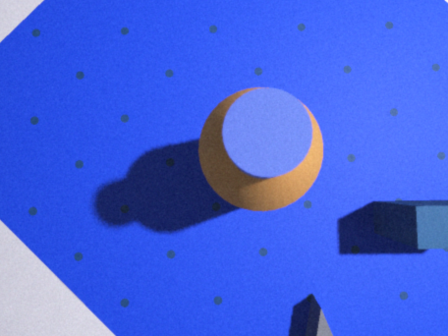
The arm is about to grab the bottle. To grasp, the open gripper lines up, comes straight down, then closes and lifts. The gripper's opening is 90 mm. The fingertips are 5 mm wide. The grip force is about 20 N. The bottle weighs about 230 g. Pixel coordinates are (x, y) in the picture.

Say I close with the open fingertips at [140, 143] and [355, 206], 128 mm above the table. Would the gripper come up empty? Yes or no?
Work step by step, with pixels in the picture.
Way in: clear.
The fingers overlap it by 33 mm from their tips.
They meet a corner or a slope.
That's too steep for friction to hold.
Answer: Yes
